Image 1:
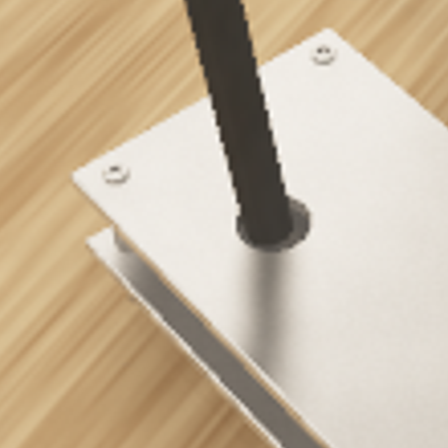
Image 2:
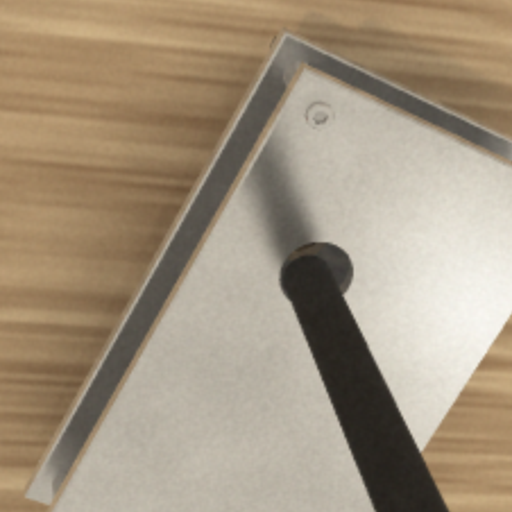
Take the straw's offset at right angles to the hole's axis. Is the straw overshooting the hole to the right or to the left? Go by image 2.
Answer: left
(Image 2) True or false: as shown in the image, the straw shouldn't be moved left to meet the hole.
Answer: True
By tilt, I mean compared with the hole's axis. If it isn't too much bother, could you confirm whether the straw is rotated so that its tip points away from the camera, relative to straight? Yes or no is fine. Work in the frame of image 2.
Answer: Yes
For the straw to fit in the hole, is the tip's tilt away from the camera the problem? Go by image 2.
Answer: Yes
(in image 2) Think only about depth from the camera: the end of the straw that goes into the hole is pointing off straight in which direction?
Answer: Away from the camera
